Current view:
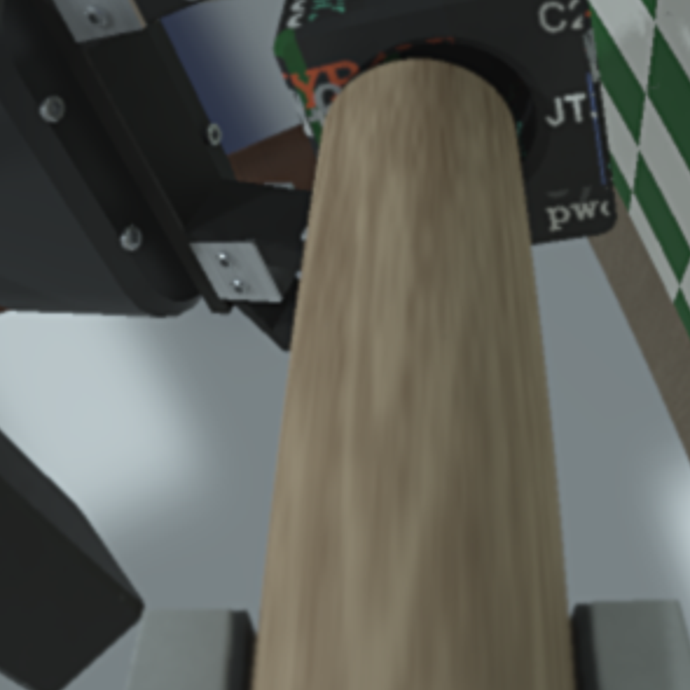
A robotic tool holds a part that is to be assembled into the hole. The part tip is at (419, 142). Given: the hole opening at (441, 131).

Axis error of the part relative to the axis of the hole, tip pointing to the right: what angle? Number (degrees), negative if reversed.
1.0

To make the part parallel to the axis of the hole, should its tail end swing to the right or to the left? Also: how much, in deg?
1.0° right

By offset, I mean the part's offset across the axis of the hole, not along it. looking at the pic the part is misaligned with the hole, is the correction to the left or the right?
to the right
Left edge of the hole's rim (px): (345, 136)
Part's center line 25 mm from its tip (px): (418, 242)
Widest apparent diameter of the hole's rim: 193 px
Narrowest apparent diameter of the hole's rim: 157 px
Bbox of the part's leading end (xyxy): [322, 60, 515, 215]
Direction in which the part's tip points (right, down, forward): [0.02, -0.87, 0.50]
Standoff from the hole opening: 2.6 mm
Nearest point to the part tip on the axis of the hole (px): (442, 140)
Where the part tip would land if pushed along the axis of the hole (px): (418, 133)
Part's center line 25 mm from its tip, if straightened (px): (421, 241)
